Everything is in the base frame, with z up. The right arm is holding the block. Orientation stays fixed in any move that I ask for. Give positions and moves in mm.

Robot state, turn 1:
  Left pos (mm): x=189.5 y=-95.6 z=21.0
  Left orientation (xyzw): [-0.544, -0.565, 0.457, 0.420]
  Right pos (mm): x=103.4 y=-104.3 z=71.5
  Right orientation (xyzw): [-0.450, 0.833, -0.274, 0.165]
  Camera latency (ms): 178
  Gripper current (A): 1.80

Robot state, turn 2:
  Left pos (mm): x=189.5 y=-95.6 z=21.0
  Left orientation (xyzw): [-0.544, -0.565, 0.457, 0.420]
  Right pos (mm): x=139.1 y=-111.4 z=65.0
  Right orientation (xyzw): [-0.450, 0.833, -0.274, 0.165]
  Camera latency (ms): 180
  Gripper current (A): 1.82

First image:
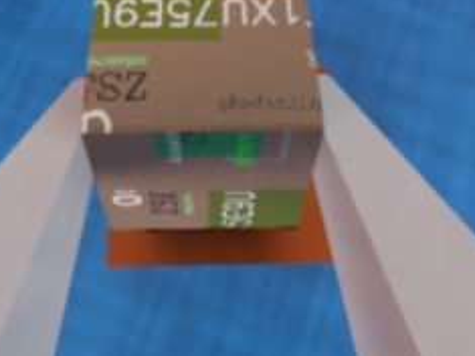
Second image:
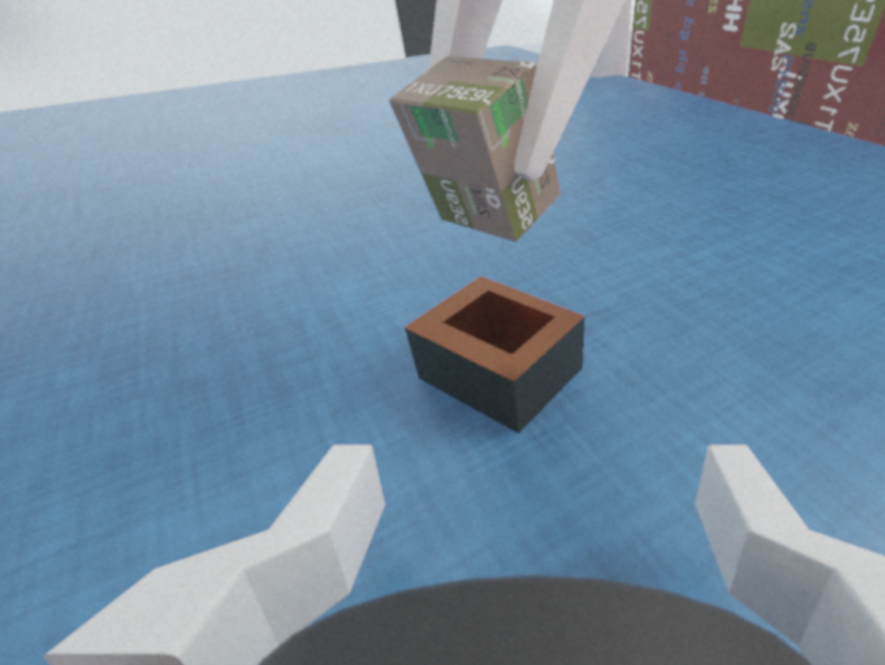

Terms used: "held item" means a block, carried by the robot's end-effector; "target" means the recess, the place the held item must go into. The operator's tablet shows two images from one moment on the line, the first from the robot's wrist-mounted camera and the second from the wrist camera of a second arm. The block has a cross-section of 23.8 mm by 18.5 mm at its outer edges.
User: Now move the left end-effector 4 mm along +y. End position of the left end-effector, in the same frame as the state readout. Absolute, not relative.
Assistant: x=189.5 y=-91.6 z=21.0

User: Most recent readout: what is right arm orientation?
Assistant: [-0.450, 0.833, -0.274, 0.165]
